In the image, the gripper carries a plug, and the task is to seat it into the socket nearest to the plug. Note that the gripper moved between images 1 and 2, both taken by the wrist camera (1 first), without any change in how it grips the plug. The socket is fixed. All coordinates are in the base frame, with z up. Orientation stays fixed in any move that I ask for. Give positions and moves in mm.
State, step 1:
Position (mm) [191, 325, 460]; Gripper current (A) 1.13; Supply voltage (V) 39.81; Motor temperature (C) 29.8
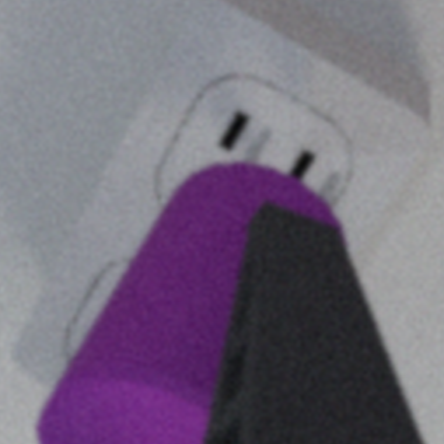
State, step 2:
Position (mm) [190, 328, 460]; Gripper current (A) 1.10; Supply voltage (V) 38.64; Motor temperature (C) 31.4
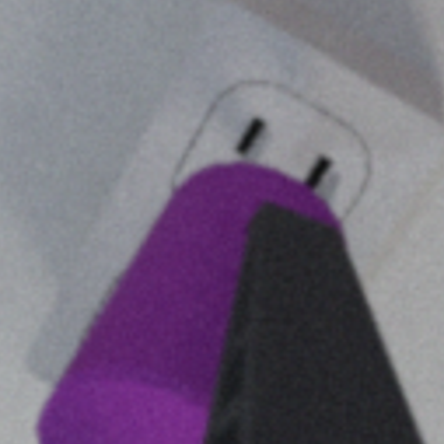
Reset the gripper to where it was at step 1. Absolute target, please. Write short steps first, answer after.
Now at [190, 328, 460]
Move by [1, -3, 0]
x: 190 + 1 = 191
y: 328 - 3 = 325
z: 460 + 0 = 460
So: [191, 325, 460]
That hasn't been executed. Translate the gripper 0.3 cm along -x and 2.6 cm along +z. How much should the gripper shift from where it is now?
[-3, 0, 26]
